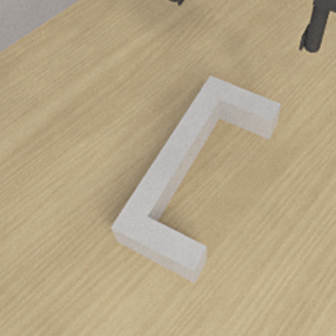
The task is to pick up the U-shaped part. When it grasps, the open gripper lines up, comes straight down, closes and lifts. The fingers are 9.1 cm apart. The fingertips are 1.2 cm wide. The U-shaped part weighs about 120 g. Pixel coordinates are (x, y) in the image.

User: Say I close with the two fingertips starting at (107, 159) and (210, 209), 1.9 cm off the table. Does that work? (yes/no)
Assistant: yes
